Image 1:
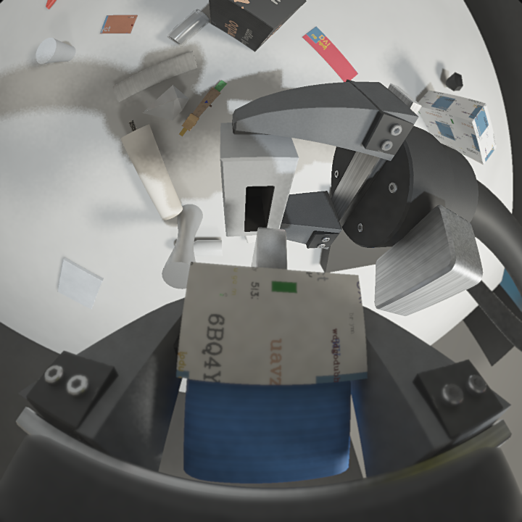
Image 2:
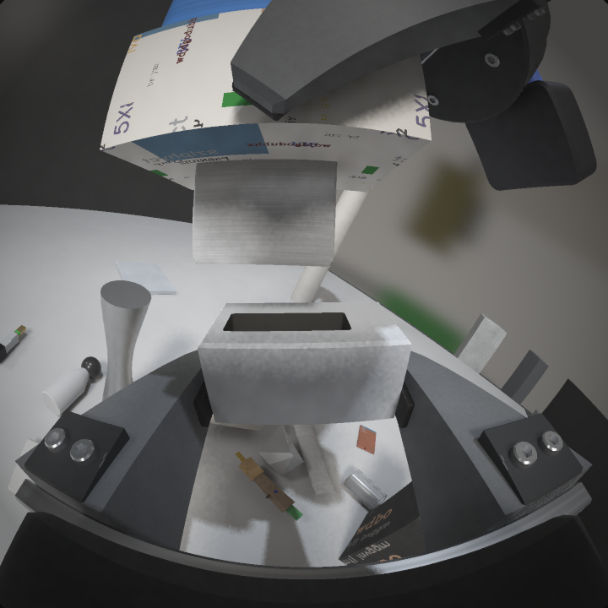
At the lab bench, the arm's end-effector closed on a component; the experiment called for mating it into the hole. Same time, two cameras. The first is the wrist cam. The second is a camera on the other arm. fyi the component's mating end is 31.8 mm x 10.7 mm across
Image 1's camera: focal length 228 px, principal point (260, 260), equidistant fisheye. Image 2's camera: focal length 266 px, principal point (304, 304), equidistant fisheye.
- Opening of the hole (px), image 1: (257, 211)
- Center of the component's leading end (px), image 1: (266, 249)
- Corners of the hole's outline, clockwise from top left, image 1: (245, 186), (275, 185), (266, 230), (244, 232)
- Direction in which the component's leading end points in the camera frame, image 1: [0.03, -0.88, 0.47]
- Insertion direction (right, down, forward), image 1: [-0.11, -0.90, 0.42]
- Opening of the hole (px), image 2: (287, 321)
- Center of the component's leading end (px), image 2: (263, 263)
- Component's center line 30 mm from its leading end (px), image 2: (268, 140)
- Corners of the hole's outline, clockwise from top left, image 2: (231, 313), (344, 312), (352, 329), (221, 331)
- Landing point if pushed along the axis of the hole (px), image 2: (266, 325)
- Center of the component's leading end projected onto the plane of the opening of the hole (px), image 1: (261, 218)
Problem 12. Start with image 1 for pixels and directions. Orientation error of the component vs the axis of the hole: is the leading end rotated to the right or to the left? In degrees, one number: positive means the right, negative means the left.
+8
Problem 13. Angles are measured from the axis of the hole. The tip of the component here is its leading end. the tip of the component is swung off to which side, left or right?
right
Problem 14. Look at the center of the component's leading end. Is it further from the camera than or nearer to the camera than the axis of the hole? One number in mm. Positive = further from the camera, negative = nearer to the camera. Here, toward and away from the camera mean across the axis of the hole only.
+5.6
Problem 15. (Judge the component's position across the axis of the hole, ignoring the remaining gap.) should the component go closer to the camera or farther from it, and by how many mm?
closer to the camera, 5.6 mm
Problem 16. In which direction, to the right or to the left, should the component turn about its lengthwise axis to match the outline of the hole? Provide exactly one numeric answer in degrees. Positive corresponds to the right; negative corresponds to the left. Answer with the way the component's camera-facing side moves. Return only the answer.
-2
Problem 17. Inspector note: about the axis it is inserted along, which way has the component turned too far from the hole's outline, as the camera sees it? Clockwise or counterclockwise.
clockwise
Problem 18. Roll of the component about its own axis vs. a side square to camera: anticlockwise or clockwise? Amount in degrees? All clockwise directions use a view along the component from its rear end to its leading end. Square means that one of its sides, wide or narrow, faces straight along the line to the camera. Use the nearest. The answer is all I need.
Clockwise, 7°
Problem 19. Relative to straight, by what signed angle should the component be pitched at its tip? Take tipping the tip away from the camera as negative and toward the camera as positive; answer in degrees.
+4°
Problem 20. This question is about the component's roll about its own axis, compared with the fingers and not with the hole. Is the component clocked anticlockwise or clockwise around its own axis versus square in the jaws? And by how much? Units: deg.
Clockwise, 8°
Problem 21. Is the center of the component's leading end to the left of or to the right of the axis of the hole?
Right
